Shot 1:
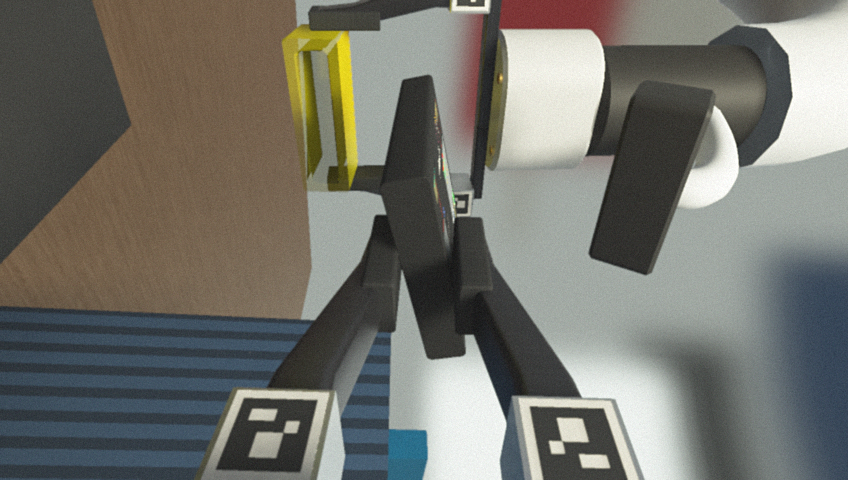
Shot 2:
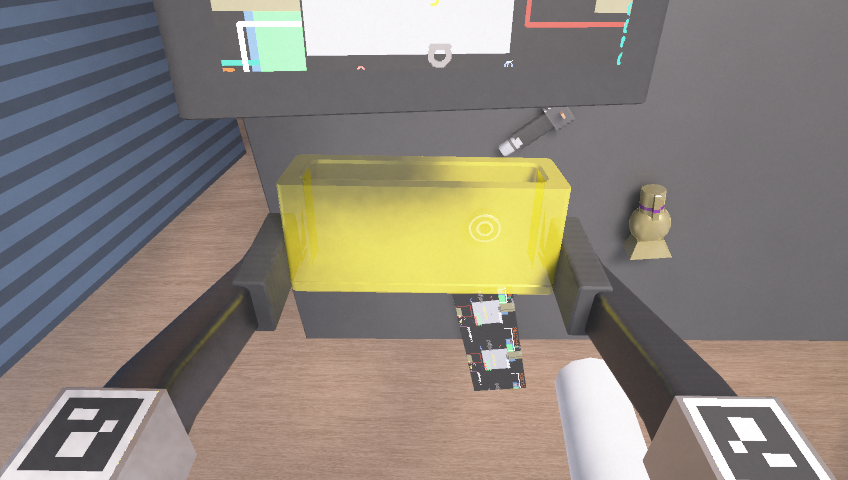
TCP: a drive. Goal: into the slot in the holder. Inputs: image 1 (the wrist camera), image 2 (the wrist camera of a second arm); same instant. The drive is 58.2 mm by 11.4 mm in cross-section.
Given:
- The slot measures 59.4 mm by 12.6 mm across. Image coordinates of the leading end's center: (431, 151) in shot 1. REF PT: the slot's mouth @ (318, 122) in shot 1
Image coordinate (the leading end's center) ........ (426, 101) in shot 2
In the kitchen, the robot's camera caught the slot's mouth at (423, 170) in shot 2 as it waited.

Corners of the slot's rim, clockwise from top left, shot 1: (294, 51), (326, 51), (338, 183), (312, 182)
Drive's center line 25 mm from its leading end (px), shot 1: (430, 182)
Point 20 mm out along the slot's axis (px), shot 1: (308, 141)
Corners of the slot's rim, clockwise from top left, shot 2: (311, 160), (536, 163), (547, 181), (299, 177)
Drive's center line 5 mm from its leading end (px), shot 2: (427, 61)
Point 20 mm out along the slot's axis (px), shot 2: (425, 88)
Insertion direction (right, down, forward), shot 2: [-0.01, 0.88, 0.48]
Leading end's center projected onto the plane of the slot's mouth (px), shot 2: (423, 278)
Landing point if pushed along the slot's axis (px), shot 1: (431, 125)
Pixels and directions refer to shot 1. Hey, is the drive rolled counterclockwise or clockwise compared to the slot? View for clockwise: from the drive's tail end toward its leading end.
Counterclockwise
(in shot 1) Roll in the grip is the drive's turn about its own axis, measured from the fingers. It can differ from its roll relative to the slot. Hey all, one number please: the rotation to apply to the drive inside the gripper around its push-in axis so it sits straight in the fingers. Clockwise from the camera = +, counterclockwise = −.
12°
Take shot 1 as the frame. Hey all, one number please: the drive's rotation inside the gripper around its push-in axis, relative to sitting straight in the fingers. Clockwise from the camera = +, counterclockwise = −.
-12°
